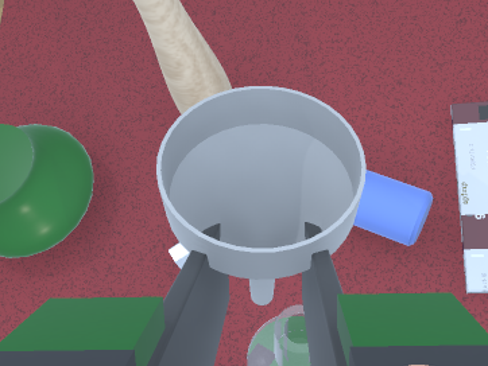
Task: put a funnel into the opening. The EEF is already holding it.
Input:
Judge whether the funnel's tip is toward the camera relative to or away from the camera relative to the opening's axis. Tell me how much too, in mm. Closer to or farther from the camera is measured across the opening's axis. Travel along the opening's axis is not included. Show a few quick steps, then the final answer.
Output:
Tip at [262, 295], opening at [300, 328]
Gap along the axis ≈ 7.6 mm
Pushed straight in, it lands at [262, 307]
Its miss has a component of 20.8 px away from the camera
Scale that way ≈ 3.25 px/mm
Offset = 20.8 / 3.25 = 6.4 mm
So: away, 6.4 mm

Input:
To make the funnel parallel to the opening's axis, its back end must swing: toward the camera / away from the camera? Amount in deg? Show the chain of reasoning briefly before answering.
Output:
If it were straight, the funnel would be seen about 27° from end-on
It's seen about 25° from end-on
Its back end leans 27 - 25 = 2° toward the camera, so its tip points away from the camera
So: away, 2 degrees

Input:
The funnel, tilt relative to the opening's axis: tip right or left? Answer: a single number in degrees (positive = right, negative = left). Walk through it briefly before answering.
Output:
Tip at [262, 295]
50 mm back along its center line: [261, 185]
If it were straight, that would be at [255, 178]
The difference has a component of 6.6 px right
At about 5.16 px/mm, that's 6.6 / 5.16 = 1.3 mm
Its back end leans asin(1.3 / 50) = 1° that way, so its tip points left
So: -1

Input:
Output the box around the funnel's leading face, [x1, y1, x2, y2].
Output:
[250, 285, 273, 305]

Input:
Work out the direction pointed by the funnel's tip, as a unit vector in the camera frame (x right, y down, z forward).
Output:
[-0.02, 0.48, 0.88]

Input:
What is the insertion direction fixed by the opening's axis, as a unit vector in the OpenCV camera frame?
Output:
[0.01, 0.51, 0.86]
